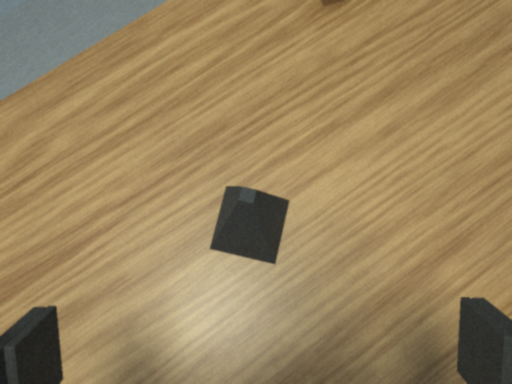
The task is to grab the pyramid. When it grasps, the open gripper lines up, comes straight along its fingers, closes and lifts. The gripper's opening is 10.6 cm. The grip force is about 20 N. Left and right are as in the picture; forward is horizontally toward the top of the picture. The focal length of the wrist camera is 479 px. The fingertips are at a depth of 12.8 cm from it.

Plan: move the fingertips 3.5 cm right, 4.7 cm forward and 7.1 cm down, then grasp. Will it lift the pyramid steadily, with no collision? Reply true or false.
true

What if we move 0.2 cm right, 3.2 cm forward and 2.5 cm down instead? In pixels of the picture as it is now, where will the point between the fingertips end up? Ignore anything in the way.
(265, 235)
